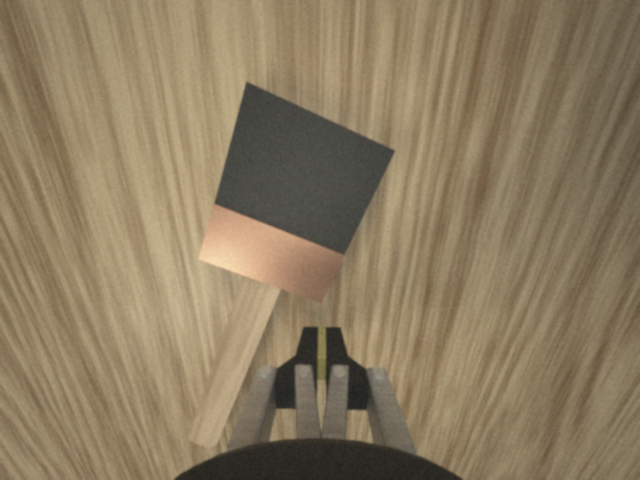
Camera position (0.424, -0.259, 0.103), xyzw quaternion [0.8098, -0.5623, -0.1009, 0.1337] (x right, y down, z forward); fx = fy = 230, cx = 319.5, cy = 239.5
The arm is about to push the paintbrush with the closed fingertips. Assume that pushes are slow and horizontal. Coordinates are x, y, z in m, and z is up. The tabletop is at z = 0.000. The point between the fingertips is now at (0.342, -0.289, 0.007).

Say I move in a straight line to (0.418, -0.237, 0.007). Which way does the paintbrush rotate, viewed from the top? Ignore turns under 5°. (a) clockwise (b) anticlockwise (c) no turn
b

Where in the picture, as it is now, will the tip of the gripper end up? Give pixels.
(266, 153)

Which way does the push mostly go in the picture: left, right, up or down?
up

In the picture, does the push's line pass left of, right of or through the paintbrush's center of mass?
Right of it

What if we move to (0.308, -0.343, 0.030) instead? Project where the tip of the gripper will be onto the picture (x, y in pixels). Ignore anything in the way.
(400, 453)

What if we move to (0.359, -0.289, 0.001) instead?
(333, 303)
